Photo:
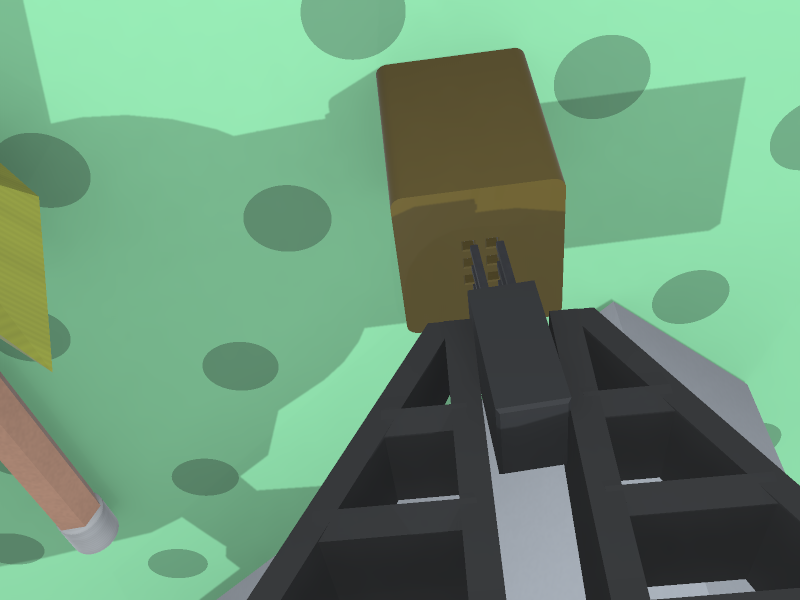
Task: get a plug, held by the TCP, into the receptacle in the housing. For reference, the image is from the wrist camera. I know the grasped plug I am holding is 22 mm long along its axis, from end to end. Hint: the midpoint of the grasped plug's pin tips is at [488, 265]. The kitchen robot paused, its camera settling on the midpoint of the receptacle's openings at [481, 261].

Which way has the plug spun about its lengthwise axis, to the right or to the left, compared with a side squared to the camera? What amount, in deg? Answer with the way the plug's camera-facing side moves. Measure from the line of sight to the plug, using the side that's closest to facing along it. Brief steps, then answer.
Across its tip, its midline runs from [471, 267] to [504, 262]
Square to the camera, that would run from [471, 269] to [504, 261]
So it's rolled about 9° to the right
Final answer: right, 9°

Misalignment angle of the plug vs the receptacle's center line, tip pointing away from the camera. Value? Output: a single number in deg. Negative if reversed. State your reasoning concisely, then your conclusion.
If it were straight, the plug would be seen about 45° from end-on
It's seen about 42° from end-on
Its back end leans 45 - 42 = 3° nearer to the camera, so its tip points further from the camera
Final answer: 3

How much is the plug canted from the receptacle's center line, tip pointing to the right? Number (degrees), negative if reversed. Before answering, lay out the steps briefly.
Tip at [488, 265]
20 mm back along its center line: [530, 422]
If it were straight, that would be at [521, 430]
The difference has a component of 9.6 px to the right
At about 12.04 px/mm, that's 9.6 / 12.04 = 0.8 mm
Its back end leans asin(0.8 / 20) = 2° that way, so its tip points to the left
Final answer: -2

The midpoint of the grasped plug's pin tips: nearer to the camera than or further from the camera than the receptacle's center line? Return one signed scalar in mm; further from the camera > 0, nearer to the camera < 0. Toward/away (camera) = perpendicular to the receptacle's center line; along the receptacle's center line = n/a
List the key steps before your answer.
Tip at [488, 265], receptacle at [481, 261]
Gap along the axis ≈ 7.1 mm
Pushed straight in, it lands at [478, 218]
Its miss has a component of 42.9 px nearer to the camera
Scale that way ≈ 6.86 px/mm
Offset = 42.9 / 6.86 = 6.3 mm
Final answer: -6.3

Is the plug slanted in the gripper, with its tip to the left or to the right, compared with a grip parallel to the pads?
left
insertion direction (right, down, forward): [-0.08, -0.72, 0.69]
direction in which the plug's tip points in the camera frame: [-0.11, -0.68, 0.73]
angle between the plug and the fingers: 7°
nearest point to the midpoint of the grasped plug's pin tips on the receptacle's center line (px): [490, 308]
